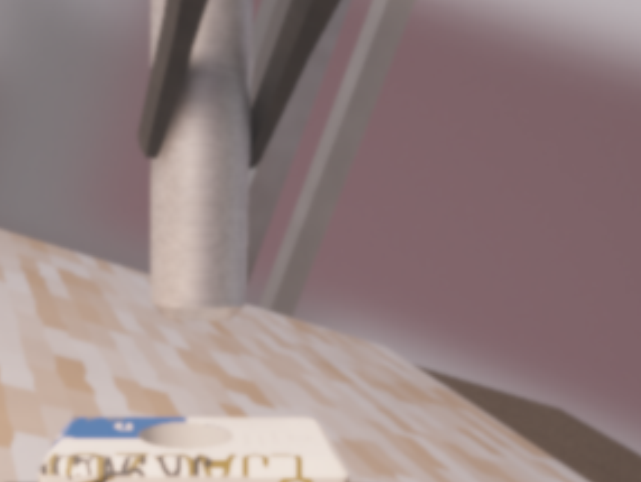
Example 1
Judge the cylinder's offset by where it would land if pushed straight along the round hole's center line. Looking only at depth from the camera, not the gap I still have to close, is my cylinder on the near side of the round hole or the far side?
It's on the far side.
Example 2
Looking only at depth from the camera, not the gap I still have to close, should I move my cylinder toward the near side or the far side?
Toward the near side.
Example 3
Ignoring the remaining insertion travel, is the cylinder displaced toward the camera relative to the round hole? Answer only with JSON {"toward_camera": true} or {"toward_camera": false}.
{"toward_camera": false}
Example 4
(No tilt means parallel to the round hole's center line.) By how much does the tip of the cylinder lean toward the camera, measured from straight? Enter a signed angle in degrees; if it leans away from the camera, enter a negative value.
3.6°
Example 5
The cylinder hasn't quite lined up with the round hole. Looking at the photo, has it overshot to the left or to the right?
It has overshot to the right.
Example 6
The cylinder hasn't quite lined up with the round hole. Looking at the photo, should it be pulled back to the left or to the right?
It should be pulled back to the left.
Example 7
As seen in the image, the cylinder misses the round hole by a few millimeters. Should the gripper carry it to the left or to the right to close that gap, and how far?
To the left, 2 mm
